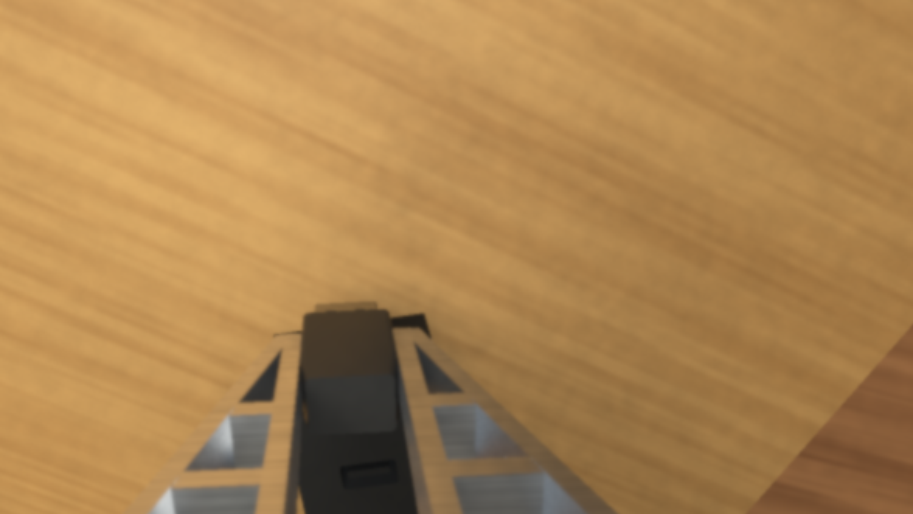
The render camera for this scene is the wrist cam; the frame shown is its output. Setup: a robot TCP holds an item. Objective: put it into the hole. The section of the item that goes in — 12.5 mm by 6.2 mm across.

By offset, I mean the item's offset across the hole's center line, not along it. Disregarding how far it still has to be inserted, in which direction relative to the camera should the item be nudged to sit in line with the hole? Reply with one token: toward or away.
away

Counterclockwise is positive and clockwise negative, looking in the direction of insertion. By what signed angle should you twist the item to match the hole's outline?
+6°

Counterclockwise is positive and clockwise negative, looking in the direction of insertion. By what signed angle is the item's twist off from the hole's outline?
-6°

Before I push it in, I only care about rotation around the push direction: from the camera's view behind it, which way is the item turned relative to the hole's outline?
Clockwise

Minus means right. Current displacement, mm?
2.3 mm

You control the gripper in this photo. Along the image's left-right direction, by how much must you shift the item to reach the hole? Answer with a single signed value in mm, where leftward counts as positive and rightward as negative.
-2.3 mm

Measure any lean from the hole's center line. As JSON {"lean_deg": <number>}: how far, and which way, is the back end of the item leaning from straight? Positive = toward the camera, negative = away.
{"lean_deg": 3}

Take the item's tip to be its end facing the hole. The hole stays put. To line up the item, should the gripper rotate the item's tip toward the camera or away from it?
Rotate the tip 3° toward the camera.

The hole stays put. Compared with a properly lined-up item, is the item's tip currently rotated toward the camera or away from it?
The tip is rotated 3° away from the camera.
